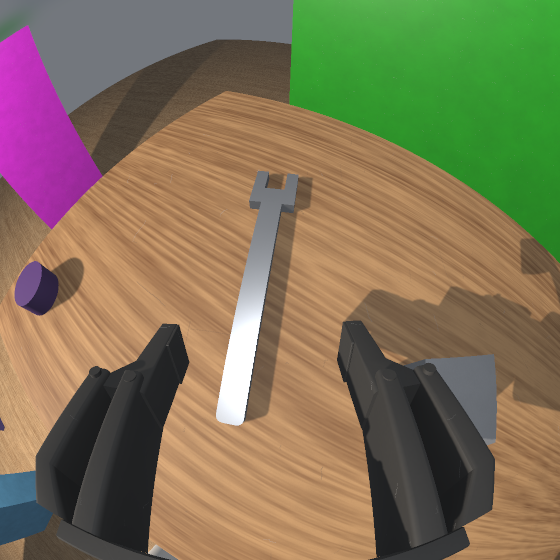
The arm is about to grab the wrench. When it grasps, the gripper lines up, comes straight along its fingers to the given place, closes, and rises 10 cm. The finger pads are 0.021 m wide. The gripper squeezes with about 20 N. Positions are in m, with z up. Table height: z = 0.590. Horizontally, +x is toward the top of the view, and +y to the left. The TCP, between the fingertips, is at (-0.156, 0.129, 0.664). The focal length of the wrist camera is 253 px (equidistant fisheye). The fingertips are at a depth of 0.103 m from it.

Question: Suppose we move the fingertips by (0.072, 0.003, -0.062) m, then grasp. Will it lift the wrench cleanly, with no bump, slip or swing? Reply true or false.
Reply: true
